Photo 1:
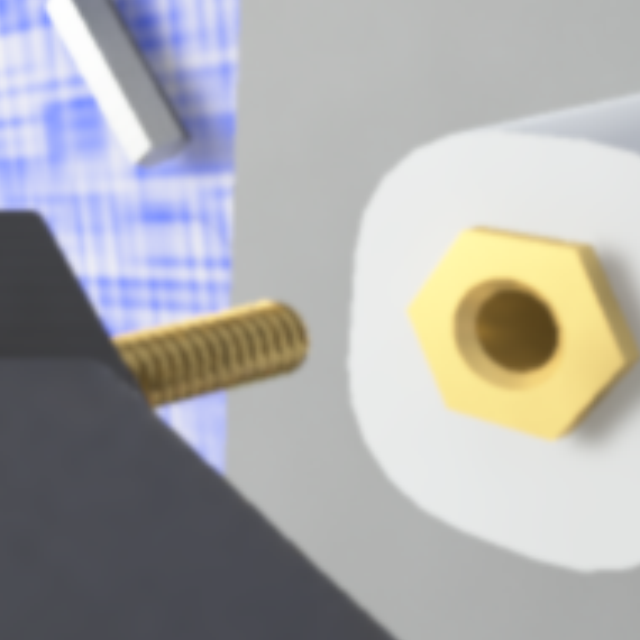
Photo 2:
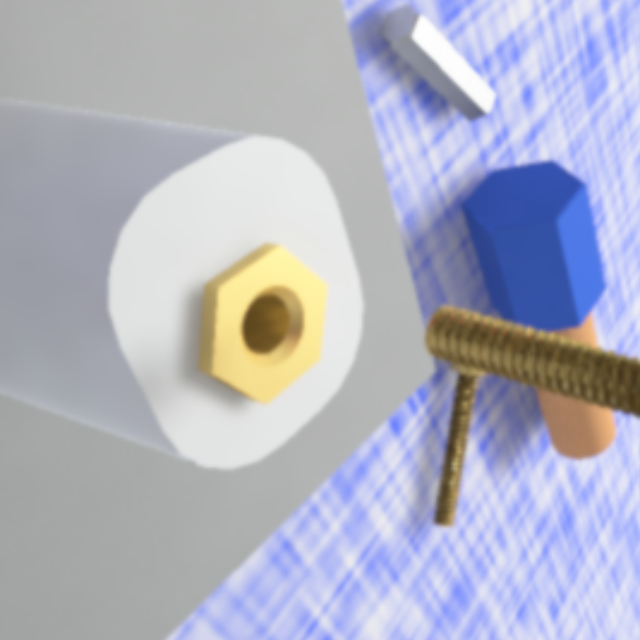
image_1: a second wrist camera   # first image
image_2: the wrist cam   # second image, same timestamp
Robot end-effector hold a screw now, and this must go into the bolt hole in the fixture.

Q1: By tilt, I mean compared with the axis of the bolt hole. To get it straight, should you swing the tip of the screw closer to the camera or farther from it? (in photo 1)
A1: closer

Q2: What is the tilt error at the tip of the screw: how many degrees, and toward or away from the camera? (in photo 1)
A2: 2° away from the camera

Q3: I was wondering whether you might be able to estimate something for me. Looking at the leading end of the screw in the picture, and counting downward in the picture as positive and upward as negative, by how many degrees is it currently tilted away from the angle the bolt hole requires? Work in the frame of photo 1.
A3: +2°

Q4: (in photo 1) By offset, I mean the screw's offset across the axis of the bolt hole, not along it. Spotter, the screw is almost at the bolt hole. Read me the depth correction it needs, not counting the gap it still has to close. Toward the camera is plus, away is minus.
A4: +6 mm

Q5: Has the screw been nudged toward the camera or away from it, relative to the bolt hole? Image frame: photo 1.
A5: Away from it

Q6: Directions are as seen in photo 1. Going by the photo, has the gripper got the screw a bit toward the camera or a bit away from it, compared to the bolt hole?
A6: A bit away from the camera, 6 mm.

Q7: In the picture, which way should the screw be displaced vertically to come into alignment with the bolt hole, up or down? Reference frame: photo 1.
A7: Down

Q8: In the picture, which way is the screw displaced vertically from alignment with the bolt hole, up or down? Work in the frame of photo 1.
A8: Up

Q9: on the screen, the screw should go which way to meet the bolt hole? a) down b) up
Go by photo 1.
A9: a
